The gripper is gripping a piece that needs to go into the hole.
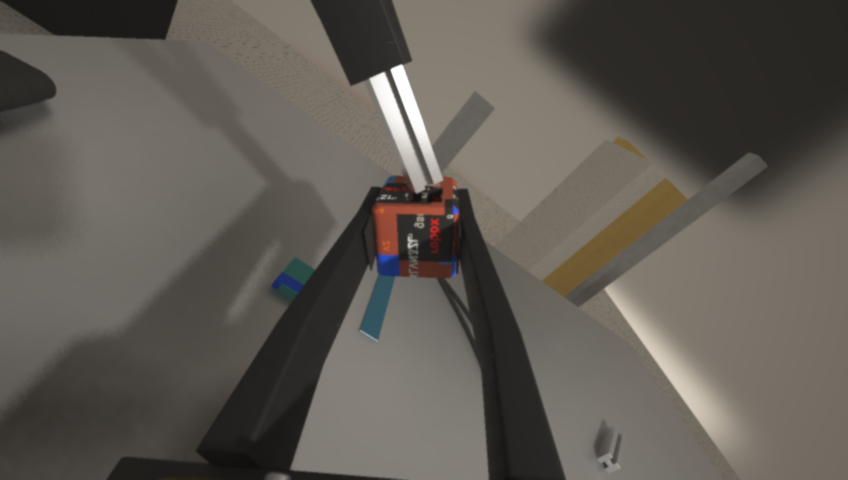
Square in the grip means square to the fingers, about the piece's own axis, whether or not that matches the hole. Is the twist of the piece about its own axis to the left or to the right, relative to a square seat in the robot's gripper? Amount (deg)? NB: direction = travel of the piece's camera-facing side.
right, 25°

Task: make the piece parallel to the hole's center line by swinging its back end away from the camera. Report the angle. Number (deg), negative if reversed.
-2

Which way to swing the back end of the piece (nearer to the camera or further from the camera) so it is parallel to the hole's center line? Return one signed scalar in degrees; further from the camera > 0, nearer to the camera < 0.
-2

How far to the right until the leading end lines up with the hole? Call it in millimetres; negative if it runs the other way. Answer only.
0

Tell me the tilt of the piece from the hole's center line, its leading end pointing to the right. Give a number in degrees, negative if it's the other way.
20

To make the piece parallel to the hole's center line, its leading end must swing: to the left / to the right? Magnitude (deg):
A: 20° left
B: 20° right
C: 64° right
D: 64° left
A

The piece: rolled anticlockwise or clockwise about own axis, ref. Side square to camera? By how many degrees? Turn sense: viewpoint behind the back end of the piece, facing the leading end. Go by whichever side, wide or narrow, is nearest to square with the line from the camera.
anticlockwise, 14°

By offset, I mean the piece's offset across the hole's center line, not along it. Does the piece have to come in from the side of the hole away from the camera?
Yes

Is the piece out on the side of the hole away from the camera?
Yes

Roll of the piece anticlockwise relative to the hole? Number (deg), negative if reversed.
25

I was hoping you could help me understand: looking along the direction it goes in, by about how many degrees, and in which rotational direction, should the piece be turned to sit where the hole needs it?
25° clockwise
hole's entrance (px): (424, 194)
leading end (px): (425, 184)
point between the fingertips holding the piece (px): (383, 72)
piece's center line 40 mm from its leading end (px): (392, 100)
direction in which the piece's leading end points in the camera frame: [0.35, 0.84, 0.42]
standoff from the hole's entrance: 3 mm
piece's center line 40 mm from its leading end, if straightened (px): (425, 94)
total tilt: 20°
